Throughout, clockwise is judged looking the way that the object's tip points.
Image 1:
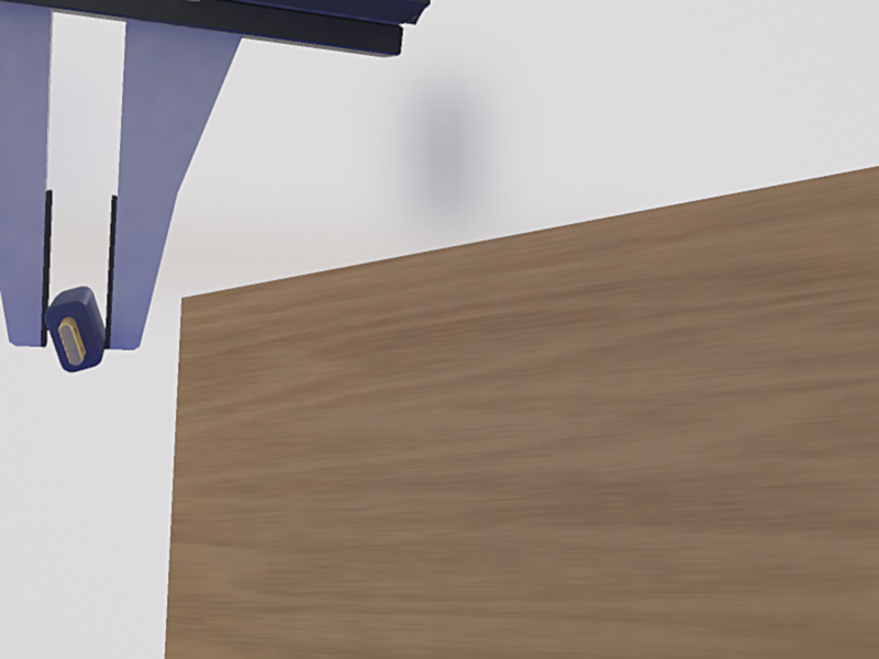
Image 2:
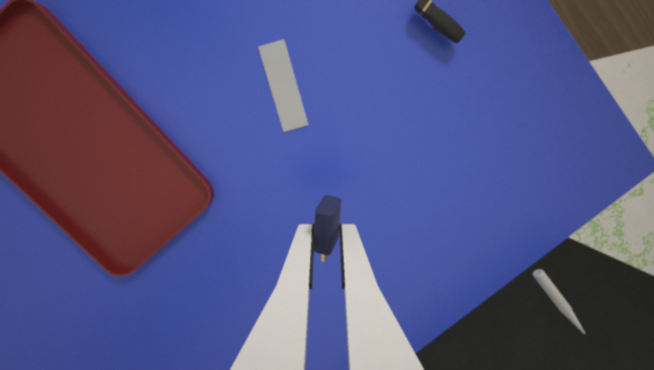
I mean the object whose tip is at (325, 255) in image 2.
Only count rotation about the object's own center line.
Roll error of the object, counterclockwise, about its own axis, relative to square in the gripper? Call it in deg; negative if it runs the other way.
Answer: -20
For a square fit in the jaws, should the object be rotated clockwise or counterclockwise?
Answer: Counterclockwise
